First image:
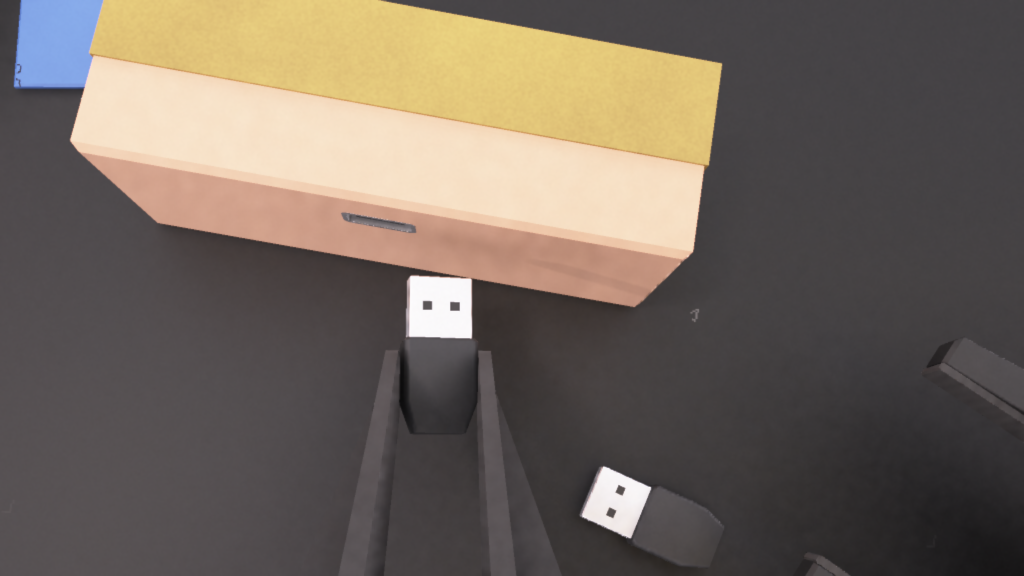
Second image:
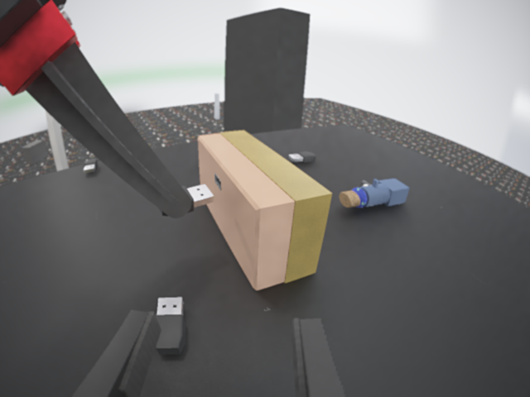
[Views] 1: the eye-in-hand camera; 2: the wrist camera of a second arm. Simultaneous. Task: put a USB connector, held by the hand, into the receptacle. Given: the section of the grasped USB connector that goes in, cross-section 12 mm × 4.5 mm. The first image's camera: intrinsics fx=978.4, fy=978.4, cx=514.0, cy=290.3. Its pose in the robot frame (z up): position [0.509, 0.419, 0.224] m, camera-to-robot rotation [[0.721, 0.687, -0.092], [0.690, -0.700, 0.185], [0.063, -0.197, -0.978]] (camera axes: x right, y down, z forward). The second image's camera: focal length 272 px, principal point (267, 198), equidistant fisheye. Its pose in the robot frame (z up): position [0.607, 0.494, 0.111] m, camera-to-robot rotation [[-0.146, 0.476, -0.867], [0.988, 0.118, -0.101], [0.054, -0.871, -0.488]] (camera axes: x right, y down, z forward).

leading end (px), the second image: (209, 192)
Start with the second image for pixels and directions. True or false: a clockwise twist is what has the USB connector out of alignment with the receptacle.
True
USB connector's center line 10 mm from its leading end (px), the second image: (193, 197)
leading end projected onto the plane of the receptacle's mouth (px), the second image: (224, 190)
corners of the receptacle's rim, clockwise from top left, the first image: (345, 213), (410, 225), (411, 231), (348, 220)
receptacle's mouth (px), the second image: (217, 181)
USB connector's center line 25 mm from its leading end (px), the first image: (437, 408)
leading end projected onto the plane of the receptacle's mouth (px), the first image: (447, 234)
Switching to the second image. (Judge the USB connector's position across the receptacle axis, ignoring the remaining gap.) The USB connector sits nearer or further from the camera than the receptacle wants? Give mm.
Nearer, 12.3 mm.
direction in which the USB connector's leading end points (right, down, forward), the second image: [0.81, -0.25, 0.53]
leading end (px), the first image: (439, 278)
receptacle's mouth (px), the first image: (379, 222)
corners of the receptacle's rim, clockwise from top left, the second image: (214, 173), (220, 181), (220, 189), (215, 181)
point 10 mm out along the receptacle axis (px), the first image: (369, 271)
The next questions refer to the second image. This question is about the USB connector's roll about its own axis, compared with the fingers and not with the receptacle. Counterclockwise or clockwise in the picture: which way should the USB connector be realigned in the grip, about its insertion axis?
counterclockwise
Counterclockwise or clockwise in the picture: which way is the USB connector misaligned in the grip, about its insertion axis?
clockwise
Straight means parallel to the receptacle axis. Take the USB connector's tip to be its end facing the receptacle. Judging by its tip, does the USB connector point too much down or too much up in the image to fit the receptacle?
up
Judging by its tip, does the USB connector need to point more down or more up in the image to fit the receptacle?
down
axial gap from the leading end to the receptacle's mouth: 9.1 mm
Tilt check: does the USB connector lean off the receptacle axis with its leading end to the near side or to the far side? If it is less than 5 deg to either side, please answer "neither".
far side
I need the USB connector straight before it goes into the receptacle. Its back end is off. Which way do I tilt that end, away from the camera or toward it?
Away from the camera.
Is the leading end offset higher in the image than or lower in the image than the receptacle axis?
lower
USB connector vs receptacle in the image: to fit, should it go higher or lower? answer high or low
high
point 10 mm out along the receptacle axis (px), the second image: (202, 184)
